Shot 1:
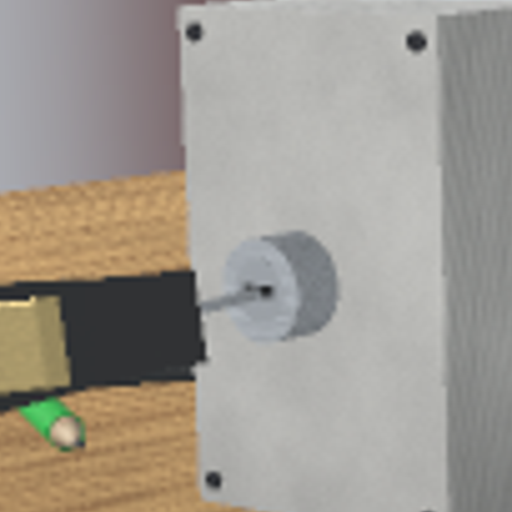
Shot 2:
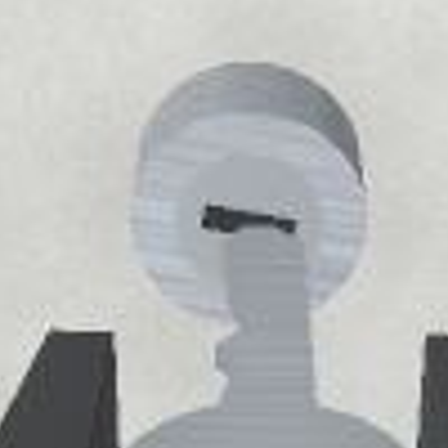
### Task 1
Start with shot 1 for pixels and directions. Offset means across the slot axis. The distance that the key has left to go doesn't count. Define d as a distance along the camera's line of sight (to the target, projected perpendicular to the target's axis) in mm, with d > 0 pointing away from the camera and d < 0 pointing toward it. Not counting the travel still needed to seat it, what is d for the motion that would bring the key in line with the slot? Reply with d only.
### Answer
0.9
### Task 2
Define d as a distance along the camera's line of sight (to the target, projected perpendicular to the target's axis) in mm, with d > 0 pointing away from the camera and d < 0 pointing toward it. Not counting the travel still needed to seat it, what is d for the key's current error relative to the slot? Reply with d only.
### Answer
-0.9
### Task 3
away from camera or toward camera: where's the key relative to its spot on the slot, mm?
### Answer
toward camera, 0.9 mm
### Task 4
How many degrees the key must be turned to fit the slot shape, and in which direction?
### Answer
11° clockwise
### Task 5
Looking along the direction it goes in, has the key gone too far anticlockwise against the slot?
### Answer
Yes
